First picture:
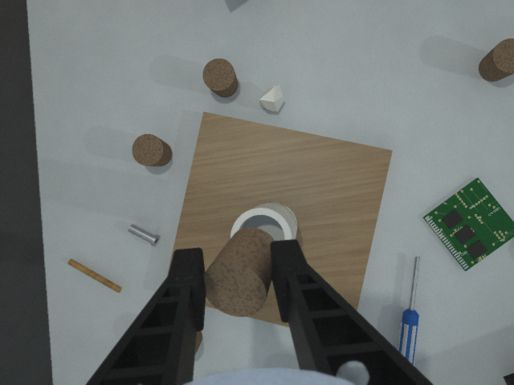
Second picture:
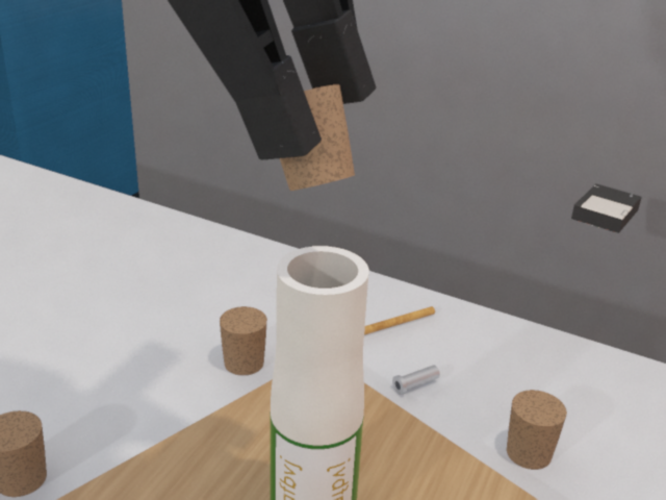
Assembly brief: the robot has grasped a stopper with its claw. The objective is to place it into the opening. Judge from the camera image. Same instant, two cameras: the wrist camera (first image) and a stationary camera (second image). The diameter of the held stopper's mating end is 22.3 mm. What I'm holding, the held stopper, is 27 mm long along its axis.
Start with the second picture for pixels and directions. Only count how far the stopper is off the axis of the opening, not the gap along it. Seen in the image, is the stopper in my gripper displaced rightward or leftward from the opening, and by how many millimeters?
Leftward, 1.2 mm

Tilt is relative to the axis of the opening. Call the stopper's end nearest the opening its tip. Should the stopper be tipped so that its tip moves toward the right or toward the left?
Its tip should move toward the left.

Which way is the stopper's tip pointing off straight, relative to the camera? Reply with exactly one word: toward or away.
toward
